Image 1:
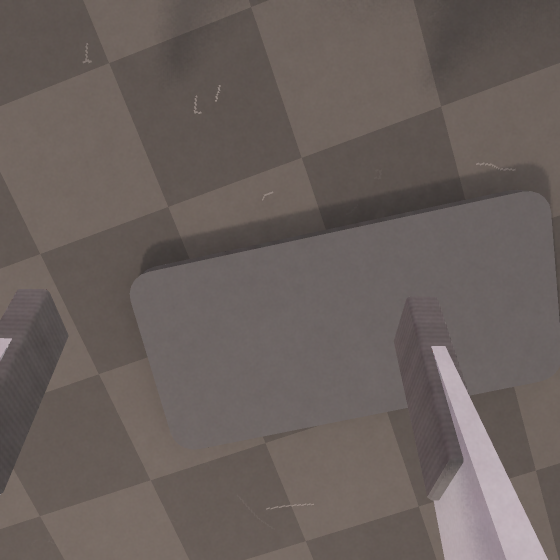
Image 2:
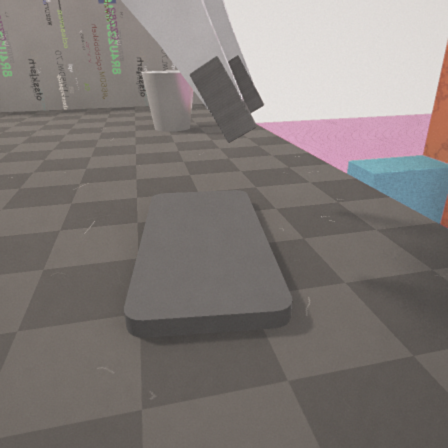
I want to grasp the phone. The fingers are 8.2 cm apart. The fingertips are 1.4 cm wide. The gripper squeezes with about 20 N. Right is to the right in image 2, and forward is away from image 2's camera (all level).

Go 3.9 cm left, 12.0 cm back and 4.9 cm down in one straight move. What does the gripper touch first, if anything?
Nothing
